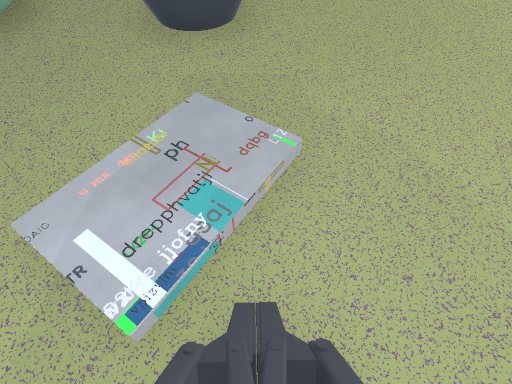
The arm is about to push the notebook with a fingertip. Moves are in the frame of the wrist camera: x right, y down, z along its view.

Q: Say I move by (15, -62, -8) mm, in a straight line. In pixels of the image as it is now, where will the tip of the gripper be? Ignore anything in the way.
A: (293, 168)

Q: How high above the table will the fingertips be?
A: 52 mm

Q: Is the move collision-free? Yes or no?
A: Yes
